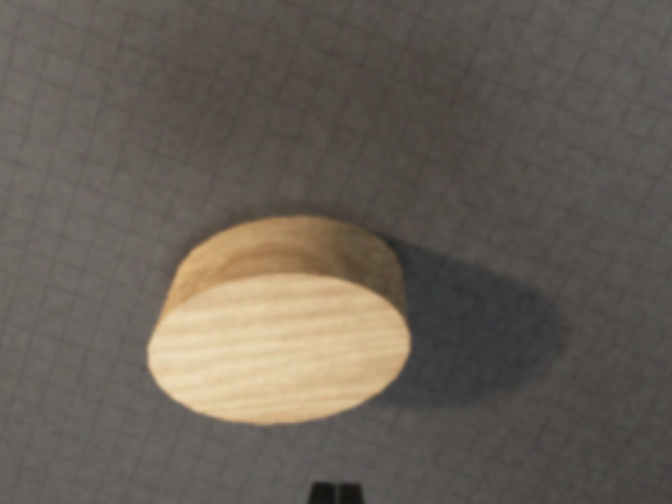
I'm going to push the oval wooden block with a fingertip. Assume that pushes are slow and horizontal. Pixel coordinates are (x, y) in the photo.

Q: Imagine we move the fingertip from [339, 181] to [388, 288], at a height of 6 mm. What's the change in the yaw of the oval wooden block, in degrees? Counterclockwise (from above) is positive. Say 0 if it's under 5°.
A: -32
